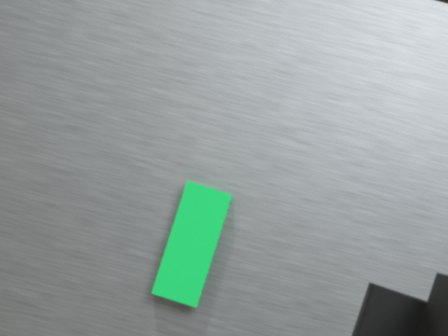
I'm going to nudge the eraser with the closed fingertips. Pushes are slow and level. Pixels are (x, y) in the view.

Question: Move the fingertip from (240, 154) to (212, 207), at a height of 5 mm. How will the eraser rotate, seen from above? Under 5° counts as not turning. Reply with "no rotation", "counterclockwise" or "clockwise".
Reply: no rotation

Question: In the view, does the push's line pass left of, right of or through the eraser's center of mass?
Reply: Through it

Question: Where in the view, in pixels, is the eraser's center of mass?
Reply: (192, 243)

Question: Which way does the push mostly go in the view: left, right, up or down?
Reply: down
